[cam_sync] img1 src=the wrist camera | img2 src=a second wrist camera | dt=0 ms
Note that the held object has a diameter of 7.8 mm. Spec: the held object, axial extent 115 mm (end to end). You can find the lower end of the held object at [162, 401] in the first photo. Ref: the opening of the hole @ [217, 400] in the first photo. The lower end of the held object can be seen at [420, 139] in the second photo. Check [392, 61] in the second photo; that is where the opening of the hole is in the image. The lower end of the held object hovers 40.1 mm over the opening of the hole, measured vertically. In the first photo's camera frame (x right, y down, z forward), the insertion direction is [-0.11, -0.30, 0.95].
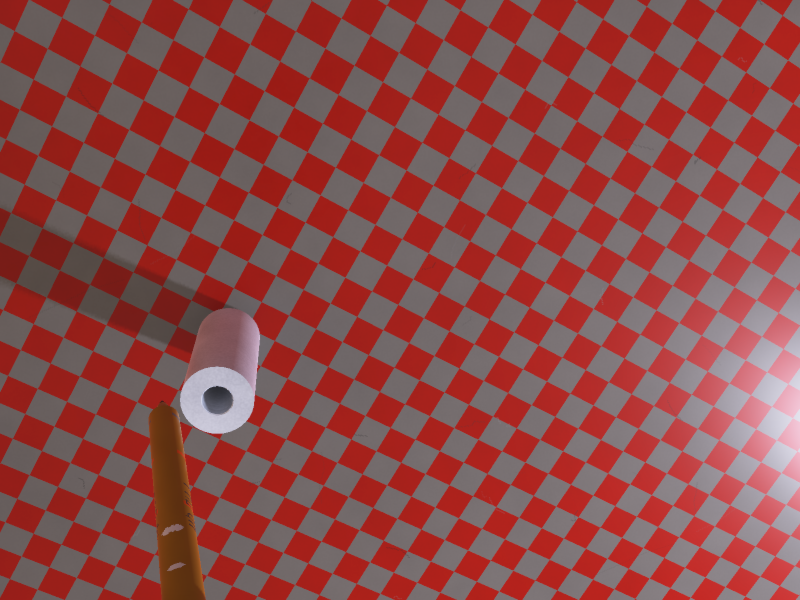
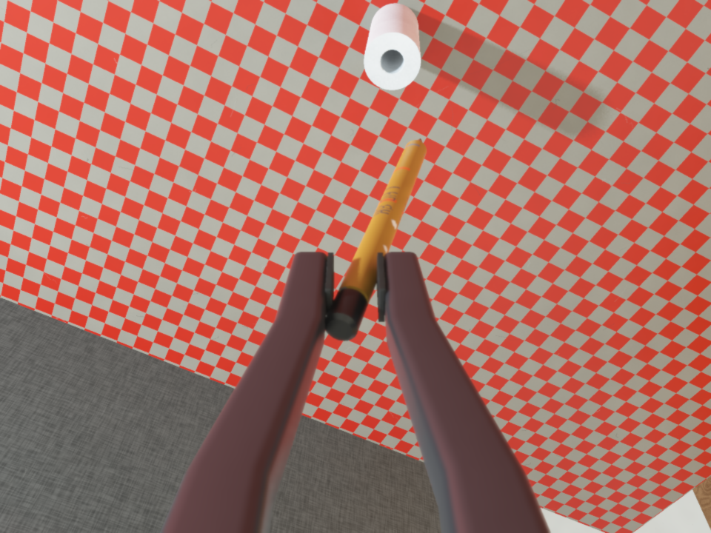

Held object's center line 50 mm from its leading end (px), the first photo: [172, 496]
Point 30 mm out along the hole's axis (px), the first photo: [209, 443]
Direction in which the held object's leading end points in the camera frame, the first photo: [-0.28, -0.32, 0.91]
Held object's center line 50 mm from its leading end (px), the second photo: [395, 198]
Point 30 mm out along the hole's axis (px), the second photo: [390, 84]
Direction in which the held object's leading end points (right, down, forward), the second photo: [0.24, -0.53, 0.81]
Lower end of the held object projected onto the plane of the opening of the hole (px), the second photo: [418, 103]
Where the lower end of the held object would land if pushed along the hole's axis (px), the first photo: [179, 349]
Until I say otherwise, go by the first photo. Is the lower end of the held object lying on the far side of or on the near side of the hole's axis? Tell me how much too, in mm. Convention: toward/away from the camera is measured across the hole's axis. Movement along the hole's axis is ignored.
Near side, 14.3 mm
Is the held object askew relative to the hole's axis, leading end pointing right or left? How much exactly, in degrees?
Left, 10°
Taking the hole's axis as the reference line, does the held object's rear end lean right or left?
Right
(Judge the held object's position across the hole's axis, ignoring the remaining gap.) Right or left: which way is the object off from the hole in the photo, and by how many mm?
Left, 15.4 mm
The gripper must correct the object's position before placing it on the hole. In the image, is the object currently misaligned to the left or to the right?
To the left
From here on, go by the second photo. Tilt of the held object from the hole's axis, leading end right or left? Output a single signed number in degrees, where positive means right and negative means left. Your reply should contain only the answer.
10
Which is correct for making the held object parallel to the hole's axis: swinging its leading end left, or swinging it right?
Left
